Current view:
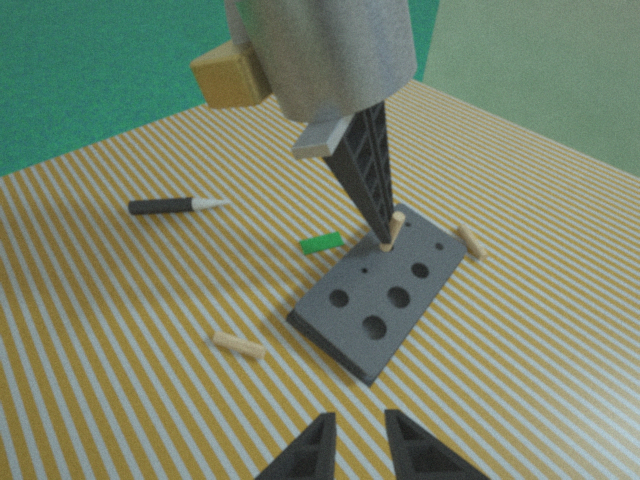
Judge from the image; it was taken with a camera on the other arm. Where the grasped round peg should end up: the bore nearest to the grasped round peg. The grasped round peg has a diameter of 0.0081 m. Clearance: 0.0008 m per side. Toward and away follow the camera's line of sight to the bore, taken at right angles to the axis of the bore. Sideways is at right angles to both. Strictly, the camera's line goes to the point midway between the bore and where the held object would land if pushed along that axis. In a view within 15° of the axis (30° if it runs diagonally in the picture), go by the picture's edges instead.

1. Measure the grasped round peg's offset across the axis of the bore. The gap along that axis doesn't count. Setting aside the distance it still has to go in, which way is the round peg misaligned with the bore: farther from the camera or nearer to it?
Nearer
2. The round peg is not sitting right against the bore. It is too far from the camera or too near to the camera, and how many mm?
Too near to the camera, by 2.0 mm.
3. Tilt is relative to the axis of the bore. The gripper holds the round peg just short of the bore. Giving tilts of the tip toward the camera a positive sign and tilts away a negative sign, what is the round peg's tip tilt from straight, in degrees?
+3°
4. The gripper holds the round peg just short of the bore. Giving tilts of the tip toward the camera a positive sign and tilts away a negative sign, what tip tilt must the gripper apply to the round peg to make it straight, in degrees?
-3°
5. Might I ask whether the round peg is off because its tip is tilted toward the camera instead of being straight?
Yes
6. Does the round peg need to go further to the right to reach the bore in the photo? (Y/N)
Y
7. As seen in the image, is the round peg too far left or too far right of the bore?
Too far left
